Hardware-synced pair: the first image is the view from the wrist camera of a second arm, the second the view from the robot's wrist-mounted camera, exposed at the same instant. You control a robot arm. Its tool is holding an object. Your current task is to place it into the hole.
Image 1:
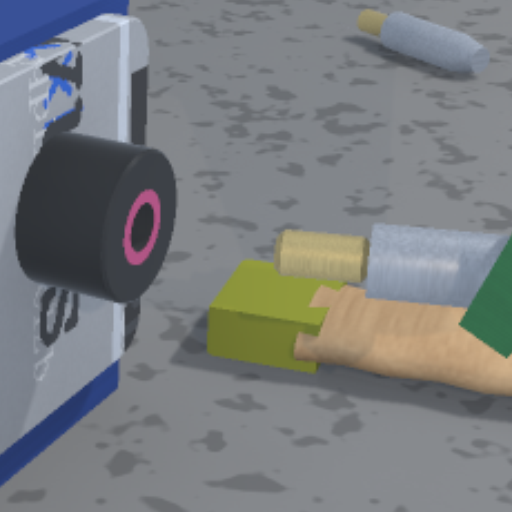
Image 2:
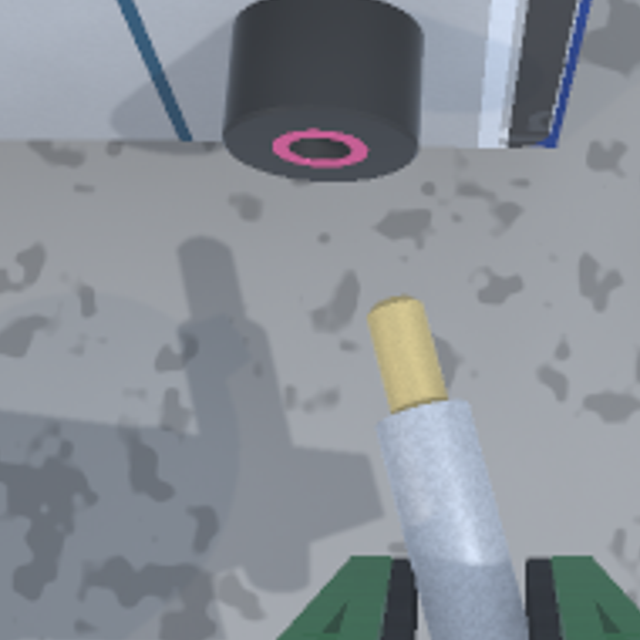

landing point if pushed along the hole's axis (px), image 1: [170, 227]
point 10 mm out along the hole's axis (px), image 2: [313, 249]
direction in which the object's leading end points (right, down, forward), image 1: [-0.97, -0.11, 0.24]
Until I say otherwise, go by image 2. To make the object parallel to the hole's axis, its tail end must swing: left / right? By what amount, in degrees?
left, 16 degrees
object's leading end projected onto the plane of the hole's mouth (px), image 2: [398, 161]
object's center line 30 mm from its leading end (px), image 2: [475, 616]
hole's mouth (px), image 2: [320, 148]
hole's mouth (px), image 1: [142, 227]
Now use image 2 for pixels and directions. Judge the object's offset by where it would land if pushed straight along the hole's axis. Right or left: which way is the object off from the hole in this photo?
It's off to the right.
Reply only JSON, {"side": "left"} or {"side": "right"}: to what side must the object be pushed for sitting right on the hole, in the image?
{"side": "left"}
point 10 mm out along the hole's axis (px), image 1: [218, 244]
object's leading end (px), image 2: [392, 302]
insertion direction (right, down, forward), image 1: [-0.85, -0.24, 0.47]
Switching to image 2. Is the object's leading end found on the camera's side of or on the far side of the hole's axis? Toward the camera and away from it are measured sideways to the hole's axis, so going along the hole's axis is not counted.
far side
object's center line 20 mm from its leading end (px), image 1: [448, 268]
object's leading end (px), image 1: [276, 251]
